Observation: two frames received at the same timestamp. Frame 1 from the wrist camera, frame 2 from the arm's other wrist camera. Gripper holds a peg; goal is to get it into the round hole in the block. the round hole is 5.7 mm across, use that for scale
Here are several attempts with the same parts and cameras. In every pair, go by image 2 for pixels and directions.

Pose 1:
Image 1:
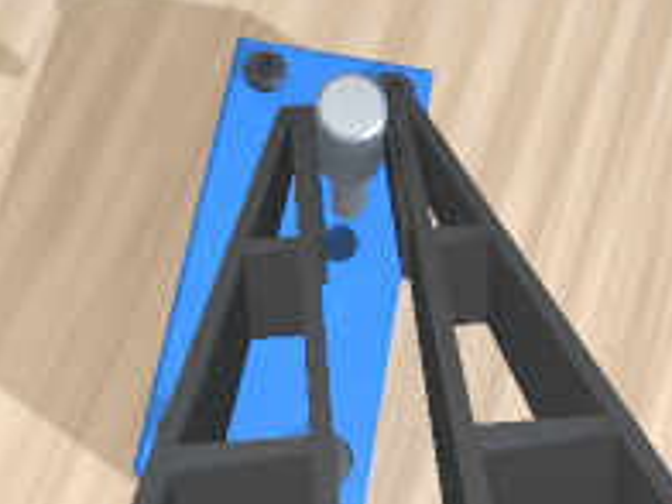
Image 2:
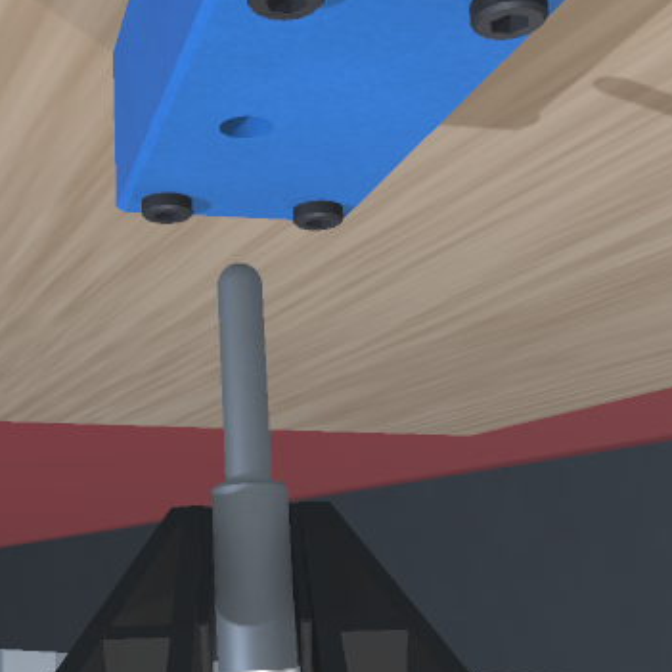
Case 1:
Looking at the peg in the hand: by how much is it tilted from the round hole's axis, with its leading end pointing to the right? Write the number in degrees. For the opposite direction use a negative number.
-1
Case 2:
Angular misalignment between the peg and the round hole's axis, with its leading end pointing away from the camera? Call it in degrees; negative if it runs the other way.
5
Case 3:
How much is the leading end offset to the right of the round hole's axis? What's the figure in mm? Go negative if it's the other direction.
-1.3
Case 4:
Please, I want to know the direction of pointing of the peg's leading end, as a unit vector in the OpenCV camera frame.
[-0.04, -0.98, 0.20]
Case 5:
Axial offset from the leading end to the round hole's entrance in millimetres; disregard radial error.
14.7 mm

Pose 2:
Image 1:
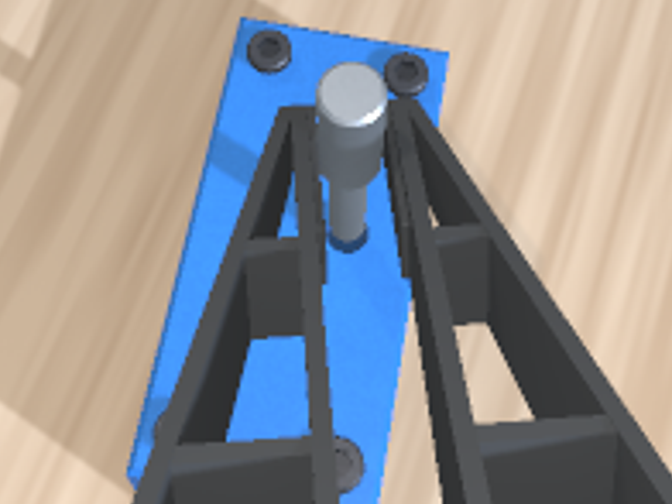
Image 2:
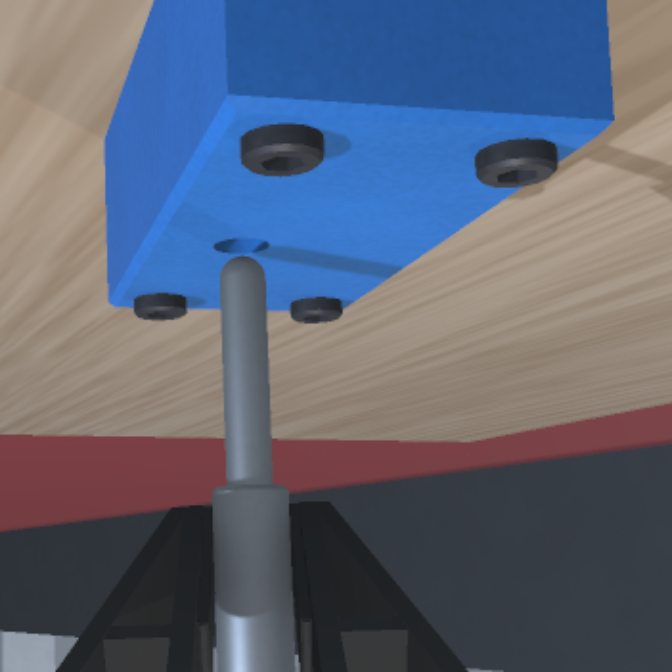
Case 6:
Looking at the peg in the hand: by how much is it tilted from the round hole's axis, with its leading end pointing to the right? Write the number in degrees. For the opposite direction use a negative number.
0
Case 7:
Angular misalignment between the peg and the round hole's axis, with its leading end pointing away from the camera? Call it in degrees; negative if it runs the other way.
0
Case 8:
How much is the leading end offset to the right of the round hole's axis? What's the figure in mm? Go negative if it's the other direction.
0.0
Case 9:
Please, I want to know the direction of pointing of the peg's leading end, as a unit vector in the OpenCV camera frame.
[-0.03, -1.00, 0.09]
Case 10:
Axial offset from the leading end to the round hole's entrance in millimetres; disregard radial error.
1.1 mm

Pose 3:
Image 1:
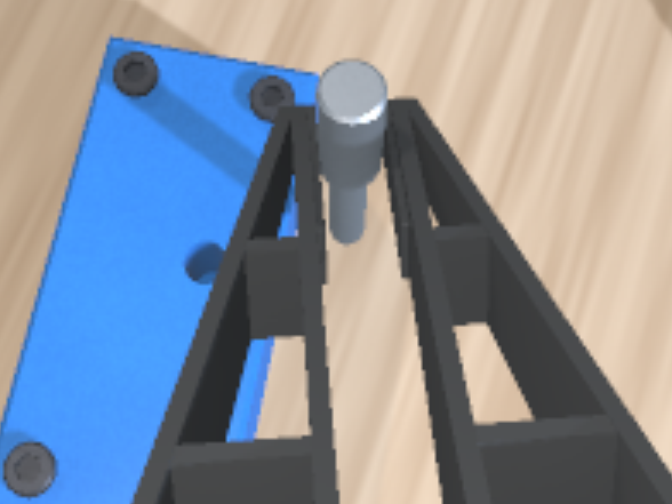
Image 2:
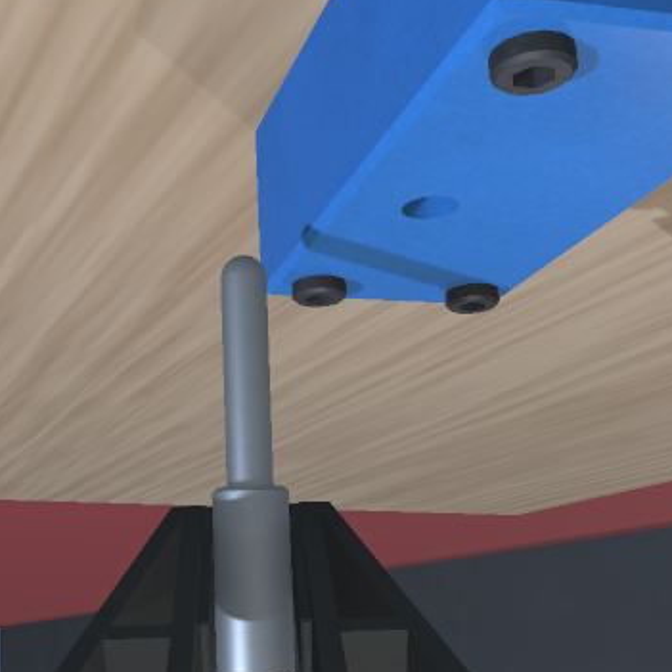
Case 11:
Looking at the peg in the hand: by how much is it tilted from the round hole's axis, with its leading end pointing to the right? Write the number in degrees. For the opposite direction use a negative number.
1
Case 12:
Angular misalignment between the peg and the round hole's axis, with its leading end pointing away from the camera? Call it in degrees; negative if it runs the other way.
-6
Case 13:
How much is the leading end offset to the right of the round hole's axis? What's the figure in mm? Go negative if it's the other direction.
-18.8
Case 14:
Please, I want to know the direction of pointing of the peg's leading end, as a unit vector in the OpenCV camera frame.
[-0.03, -1.00, 0.07]
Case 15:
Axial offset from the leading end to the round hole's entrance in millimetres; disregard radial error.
3.6 mm

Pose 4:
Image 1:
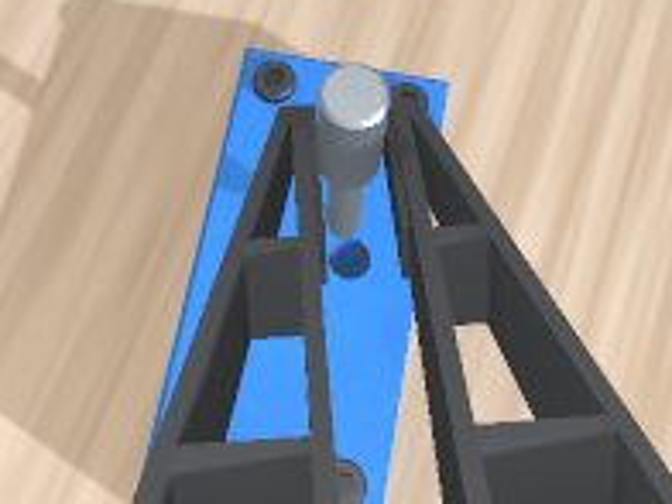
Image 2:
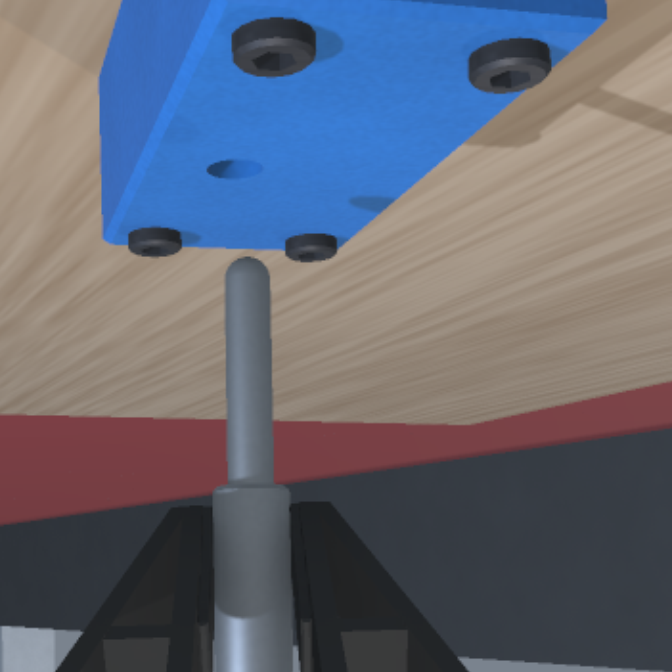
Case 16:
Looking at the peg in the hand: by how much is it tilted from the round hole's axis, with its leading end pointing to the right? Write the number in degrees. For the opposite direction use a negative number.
1
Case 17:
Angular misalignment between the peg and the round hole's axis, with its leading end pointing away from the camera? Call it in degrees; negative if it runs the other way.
1
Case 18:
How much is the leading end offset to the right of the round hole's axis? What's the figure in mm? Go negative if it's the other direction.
0.9
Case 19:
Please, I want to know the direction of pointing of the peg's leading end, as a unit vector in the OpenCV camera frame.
[-0.02, -0.99, 0.11]
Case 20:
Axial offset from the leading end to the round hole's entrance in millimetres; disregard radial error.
8.7 mm

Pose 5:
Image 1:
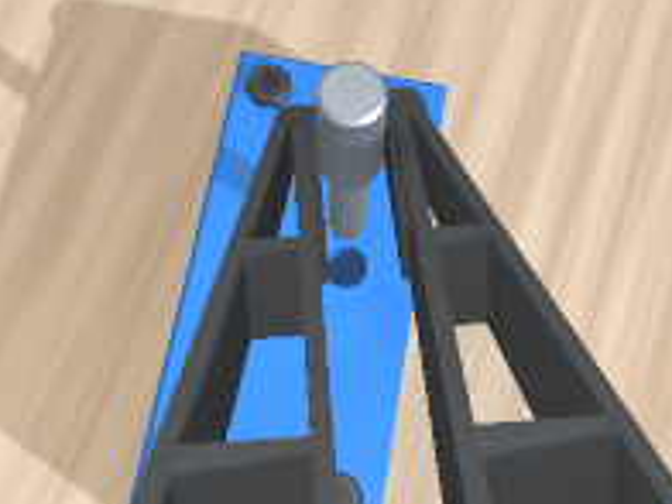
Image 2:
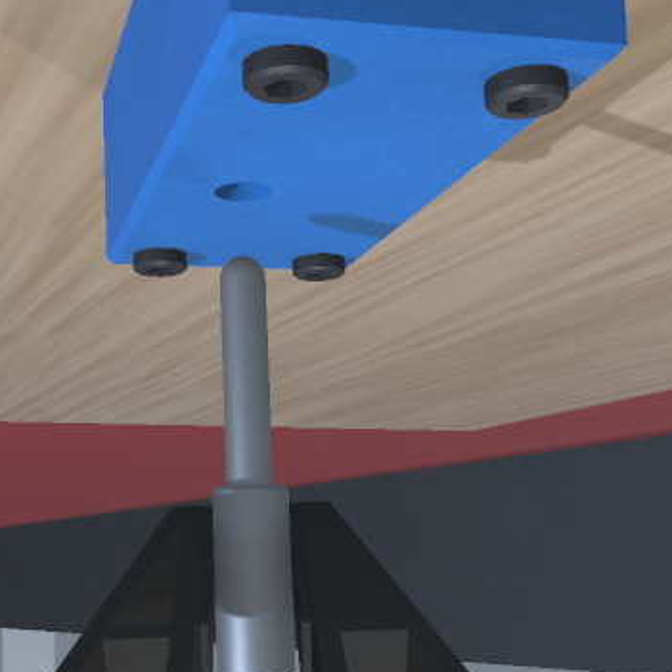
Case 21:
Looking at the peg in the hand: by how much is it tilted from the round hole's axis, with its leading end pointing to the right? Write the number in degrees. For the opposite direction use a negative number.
0
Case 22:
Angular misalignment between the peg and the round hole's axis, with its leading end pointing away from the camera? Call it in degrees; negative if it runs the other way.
0
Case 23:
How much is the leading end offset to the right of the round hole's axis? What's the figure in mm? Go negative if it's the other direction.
-0.3
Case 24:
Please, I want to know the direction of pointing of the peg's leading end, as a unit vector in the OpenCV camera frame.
[-0.03, -1.00, 0.09]
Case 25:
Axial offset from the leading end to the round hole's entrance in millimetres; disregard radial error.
5.7 mm
